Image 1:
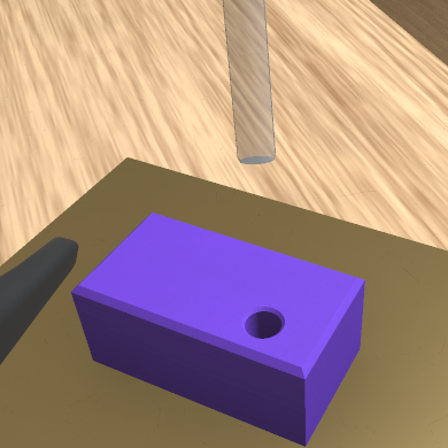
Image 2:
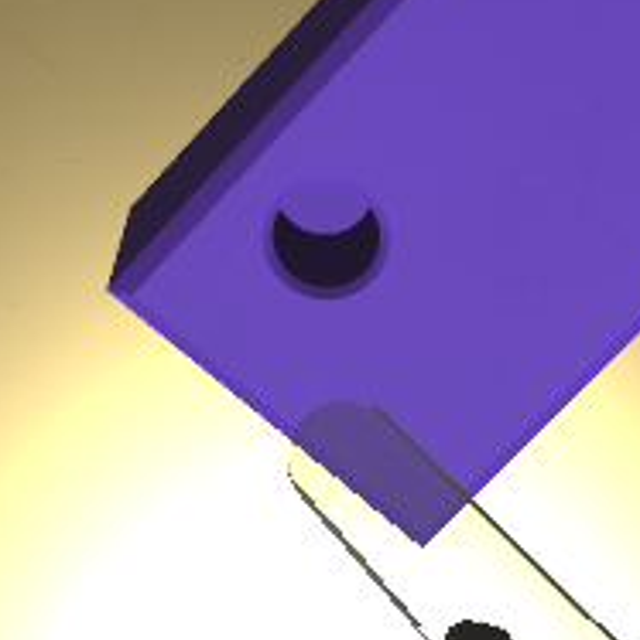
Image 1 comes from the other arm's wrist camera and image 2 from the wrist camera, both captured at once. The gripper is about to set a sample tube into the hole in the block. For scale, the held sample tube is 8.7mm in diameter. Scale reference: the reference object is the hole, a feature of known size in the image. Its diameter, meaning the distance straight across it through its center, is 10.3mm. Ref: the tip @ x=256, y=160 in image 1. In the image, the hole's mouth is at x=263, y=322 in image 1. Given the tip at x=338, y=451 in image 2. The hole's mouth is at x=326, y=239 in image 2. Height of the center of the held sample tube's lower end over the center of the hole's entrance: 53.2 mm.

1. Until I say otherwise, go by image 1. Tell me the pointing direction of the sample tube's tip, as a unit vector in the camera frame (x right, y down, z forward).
[0.05, 0.92, 0.40]
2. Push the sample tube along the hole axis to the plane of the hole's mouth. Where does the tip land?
x=266, y=320
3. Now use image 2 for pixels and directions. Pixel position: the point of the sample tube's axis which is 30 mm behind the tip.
x=514, y=637
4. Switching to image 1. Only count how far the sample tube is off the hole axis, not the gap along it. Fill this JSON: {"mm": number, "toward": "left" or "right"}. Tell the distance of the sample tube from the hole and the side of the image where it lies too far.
{"mm": 1, "toward": "right"}
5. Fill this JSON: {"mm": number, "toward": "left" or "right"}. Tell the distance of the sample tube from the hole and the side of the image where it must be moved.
{"mm": 1, "toward": "left"}
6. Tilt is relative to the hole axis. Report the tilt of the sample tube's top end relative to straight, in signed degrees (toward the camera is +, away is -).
-21°
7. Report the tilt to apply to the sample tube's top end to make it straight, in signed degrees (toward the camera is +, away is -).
+21°
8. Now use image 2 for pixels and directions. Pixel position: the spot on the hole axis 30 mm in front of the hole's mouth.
x=330, y=337
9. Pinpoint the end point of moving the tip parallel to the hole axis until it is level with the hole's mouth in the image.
x=329, y=250
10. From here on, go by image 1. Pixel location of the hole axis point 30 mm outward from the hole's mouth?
x=257, y=240
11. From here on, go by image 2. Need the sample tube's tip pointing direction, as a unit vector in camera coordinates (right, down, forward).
[-0.45, -0.43, 0.78]
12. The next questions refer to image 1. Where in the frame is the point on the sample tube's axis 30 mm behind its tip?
x=245, y=19
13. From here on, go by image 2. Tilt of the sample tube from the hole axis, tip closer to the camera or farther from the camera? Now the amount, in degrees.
Closer, 4°
